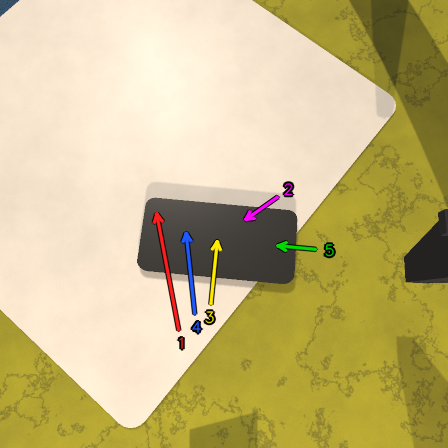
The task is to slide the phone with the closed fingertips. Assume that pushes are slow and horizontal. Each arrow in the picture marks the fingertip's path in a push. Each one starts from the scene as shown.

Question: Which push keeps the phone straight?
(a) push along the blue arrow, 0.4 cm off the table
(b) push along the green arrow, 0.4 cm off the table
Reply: (b)

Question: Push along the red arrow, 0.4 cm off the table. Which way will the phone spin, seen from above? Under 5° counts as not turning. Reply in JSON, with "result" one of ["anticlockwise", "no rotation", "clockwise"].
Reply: {"result": "clockwise"}
